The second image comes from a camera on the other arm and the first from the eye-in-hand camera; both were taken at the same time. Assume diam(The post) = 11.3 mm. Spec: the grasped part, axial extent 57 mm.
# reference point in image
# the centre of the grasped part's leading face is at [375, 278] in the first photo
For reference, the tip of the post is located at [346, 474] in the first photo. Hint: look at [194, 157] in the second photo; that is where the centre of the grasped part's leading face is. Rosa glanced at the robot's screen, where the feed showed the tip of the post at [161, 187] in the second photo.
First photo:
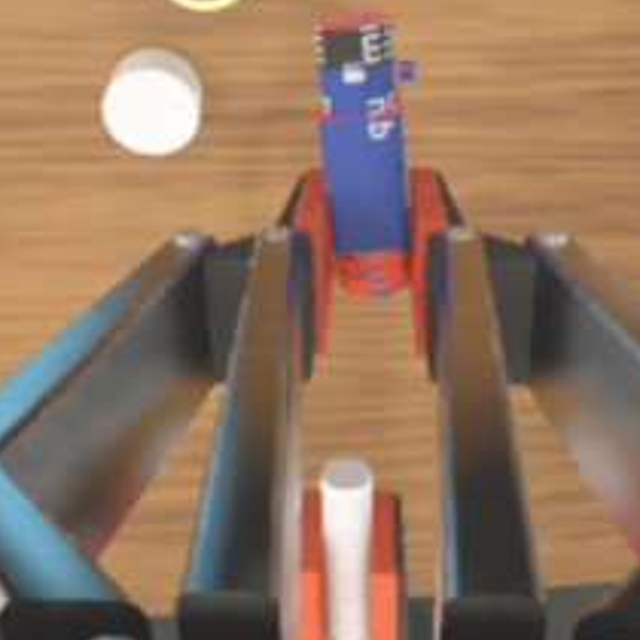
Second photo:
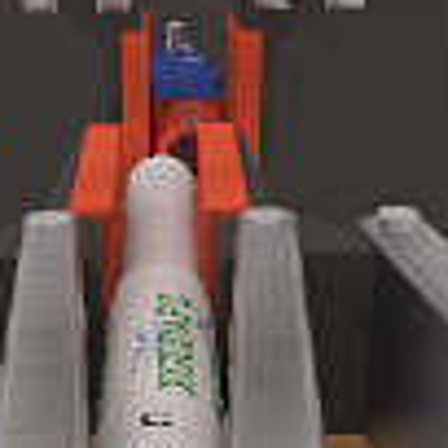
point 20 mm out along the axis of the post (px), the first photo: [344, 398]
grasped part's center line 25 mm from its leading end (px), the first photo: [365, 174]
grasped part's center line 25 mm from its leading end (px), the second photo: [184, 113]
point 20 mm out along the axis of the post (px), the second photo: [161, 151]
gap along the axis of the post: 44.5 mm
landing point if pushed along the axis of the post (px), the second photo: [201, 238]
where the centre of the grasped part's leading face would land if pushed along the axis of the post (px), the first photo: [376, 447]
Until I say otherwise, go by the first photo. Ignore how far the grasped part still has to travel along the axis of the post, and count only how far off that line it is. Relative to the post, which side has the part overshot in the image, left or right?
Right
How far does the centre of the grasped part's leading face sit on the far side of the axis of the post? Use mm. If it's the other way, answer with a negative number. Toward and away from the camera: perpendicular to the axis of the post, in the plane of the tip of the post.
9.2
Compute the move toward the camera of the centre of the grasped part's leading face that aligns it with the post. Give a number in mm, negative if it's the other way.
9.2
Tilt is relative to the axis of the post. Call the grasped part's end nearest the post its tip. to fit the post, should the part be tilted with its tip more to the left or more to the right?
left
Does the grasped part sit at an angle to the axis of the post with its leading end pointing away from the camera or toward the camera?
away
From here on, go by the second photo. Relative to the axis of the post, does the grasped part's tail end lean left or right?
left
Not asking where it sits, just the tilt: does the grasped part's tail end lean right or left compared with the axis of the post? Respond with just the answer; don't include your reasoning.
left
